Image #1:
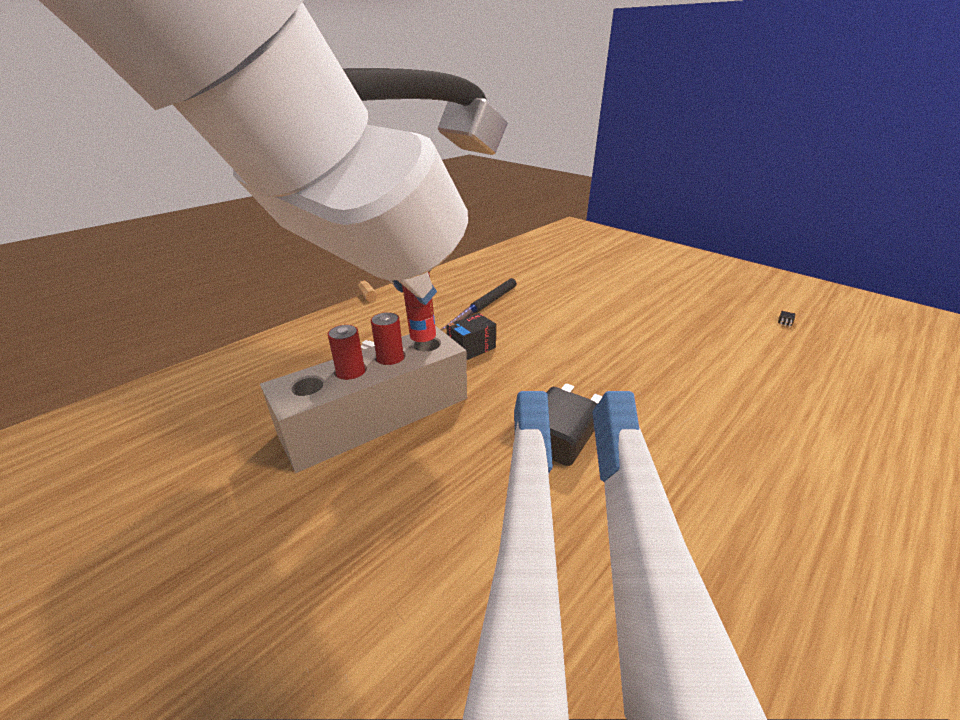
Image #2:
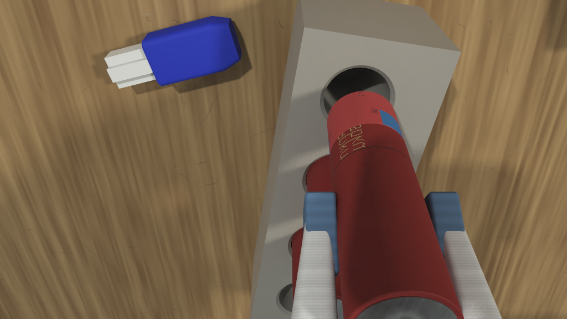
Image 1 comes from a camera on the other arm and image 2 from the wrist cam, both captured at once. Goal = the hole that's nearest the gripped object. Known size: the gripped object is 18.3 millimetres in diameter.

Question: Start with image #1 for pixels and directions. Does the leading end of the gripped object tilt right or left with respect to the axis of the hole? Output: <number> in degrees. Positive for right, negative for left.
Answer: 2
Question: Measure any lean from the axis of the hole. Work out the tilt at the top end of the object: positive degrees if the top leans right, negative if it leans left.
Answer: -2°
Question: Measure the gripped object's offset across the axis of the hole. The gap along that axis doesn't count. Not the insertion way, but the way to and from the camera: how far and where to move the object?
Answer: 1.5 mm farther from the camera
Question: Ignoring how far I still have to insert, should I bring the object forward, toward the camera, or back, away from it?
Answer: I should bring it back.
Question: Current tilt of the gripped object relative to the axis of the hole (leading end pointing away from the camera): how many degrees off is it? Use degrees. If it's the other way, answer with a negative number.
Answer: -1
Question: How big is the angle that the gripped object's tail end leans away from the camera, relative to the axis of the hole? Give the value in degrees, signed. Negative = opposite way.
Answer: 1
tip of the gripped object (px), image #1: (423, 335)
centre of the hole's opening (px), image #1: (426, 343)
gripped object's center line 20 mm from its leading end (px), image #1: (419, 309)
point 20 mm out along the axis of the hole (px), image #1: (424, 318)
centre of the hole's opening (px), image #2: (357, 100)
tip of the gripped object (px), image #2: (360, 121)
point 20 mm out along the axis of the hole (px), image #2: (368, 137)
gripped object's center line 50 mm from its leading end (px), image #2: (389, 259)
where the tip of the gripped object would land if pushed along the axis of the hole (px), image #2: (357, 108)
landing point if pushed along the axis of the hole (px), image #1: (423, 344)
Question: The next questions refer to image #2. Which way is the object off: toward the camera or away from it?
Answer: Away from the camera, 2.3 mm.
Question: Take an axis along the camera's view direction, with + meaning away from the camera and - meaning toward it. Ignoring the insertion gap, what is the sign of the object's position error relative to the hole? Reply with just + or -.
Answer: +
